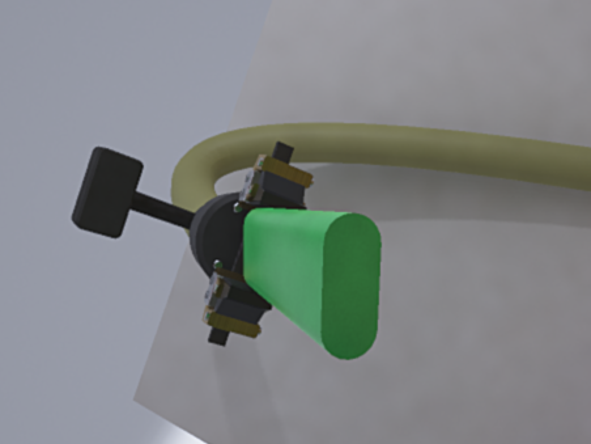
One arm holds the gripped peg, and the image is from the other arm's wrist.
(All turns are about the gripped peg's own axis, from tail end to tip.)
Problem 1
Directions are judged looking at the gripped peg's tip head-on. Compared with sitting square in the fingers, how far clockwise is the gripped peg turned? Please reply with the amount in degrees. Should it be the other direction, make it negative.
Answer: -18.6

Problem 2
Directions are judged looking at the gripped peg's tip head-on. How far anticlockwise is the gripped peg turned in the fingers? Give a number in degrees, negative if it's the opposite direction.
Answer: 18.6

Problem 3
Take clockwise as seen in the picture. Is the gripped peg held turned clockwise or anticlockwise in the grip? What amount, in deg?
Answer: 18.6° anticlockwise

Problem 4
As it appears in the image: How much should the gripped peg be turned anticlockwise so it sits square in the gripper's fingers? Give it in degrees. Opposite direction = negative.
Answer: -18.6

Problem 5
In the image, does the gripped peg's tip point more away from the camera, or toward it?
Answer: toward
